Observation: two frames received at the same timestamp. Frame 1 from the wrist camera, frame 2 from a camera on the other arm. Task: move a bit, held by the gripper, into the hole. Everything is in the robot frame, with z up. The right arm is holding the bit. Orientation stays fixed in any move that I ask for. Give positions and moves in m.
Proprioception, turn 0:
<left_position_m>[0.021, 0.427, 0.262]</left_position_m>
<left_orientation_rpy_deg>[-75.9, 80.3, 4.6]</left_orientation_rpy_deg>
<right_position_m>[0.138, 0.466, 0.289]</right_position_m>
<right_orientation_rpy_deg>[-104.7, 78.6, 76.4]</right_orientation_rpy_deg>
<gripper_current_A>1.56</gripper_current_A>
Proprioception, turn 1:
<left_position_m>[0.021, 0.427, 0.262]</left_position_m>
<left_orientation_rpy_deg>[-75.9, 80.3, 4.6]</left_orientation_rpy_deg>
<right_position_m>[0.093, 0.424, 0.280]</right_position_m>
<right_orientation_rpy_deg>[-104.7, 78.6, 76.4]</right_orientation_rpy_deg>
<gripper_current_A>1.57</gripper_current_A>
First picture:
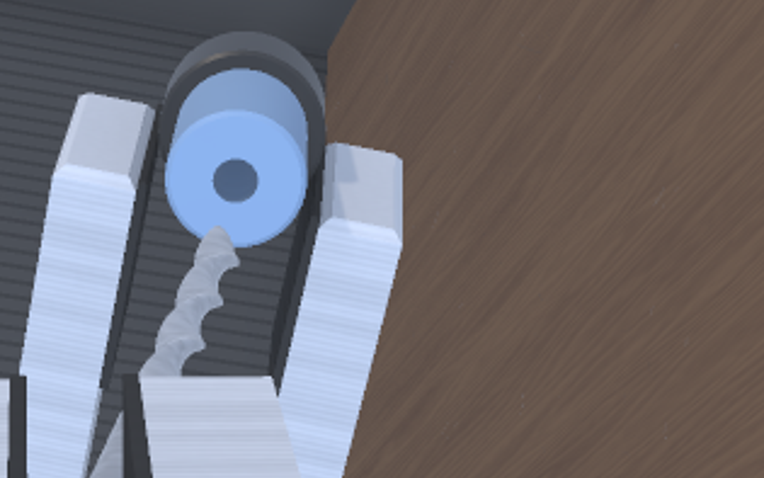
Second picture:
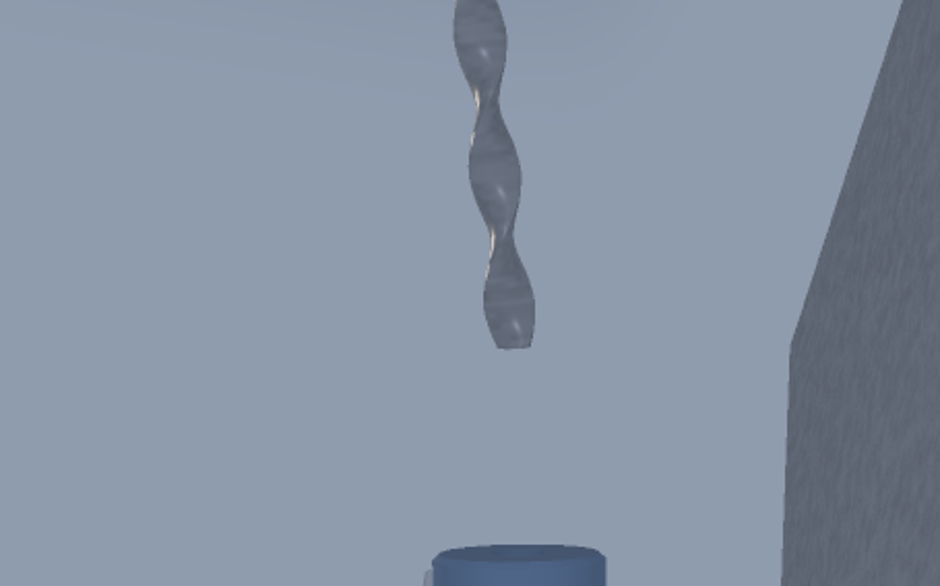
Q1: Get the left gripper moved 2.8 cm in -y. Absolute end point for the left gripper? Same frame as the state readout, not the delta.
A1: [0.021, 0.399, 0.262]
